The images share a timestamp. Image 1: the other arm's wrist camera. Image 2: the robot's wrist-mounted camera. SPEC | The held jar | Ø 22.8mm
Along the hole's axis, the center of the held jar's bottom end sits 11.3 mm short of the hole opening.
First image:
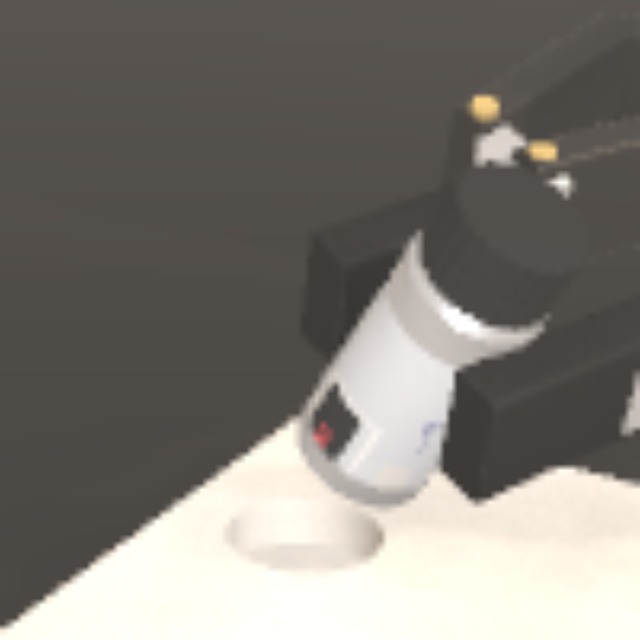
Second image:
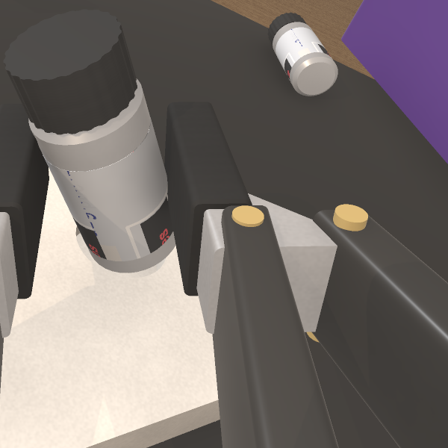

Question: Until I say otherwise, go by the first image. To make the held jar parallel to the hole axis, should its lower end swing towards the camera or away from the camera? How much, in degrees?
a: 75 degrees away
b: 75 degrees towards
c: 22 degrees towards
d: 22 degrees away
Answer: c
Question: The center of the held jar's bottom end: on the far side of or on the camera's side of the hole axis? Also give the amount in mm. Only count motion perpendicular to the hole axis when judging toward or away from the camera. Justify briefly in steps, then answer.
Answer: The first image: lower end at (356, 457), hole at (305, 534)
The second image: lower end at (135, 237), hole at (122, 239)
Let g be the gap along the axis, d the offset away from the first image's camera, and s the offset to the right in the first image
s ≈ 7.7 mm
In the first image it looks 12.7 mm out along the axis: 0.88 g + 0.47 d - 0.01 s = 12.7
In the second image it looks 2.8 mm across the axis (right is positive): 0.93 d - 0.36 s = 2.8
Solving: g = 11.3 mm, d = 6.0 mm
Answer: 6.0 mm to the far side
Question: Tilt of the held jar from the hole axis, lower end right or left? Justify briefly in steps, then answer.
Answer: Lower end at (356, 457)
50 mm back along its center line: (503, 247)
If it were straight, that would be at (372, 155)
The difference has a component of 131.0 px right
At about 6.85 px/mm, that's 131.0 / 6.85 = 19.1 mm
Its upper end leans asin(19.1 / 50) = 22° that way, so its lower end points left
Answer: Left
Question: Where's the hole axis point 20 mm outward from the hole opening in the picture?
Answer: (309, 421)
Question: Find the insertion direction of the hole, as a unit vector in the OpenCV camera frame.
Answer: [-0.04, 0.88, 0.47]
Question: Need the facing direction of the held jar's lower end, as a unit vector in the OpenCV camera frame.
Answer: [-0.41, 0.57, 0.71]
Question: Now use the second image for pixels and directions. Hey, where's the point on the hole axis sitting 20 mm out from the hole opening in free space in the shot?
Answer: (144, 185)
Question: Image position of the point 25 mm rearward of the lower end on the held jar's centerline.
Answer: (108, 166)
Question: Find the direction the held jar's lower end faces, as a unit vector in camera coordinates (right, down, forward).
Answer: [0.25, 0.70, 0.67]
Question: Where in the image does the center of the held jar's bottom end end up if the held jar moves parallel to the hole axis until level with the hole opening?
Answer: (122, 267)
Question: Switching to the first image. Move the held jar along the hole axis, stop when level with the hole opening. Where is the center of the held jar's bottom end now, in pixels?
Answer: (353, 519)
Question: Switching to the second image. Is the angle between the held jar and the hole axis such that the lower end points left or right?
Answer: Right
